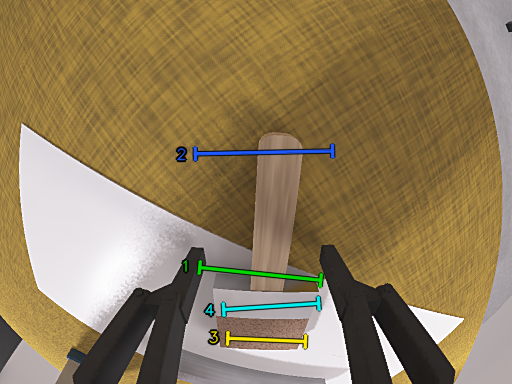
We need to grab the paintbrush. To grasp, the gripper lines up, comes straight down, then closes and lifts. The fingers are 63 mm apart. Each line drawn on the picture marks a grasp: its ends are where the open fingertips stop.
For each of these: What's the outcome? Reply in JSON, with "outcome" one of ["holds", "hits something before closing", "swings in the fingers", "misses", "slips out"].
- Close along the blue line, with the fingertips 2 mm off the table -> {"outcome": "holds"}
